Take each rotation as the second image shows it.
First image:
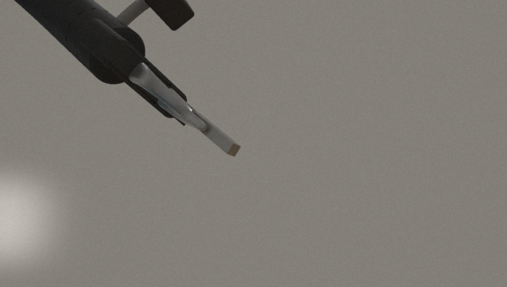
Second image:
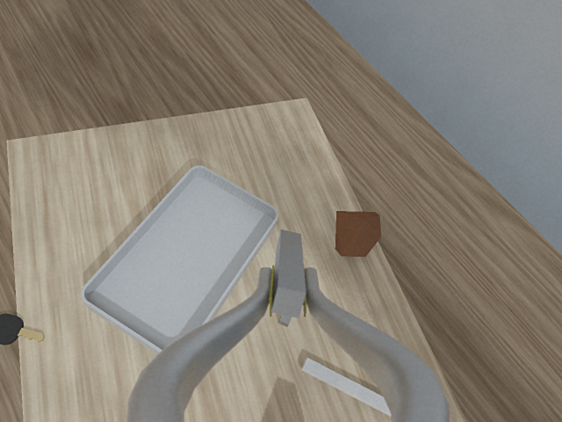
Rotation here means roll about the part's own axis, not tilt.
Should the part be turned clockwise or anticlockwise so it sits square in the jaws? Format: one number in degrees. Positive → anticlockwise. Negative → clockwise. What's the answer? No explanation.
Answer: 13

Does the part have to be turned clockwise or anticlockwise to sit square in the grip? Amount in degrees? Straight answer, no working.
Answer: anticlockwise, 13°
